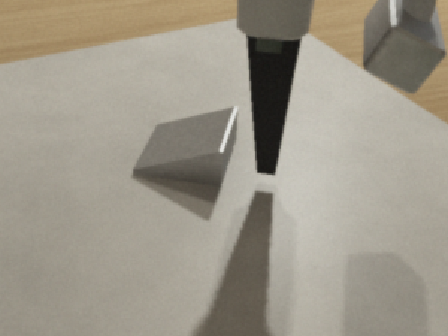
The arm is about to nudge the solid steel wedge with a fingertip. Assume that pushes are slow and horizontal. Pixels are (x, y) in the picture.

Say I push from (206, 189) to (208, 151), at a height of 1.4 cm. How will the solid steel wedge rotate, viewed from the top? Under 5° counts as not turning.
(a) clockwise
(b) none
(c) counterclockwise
c

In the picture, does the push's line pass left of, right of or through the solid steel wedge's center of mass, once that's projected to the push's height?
Right of it

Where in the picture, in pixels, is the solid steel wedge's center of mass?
(198, 146)

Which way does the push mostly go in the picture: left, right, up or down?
up
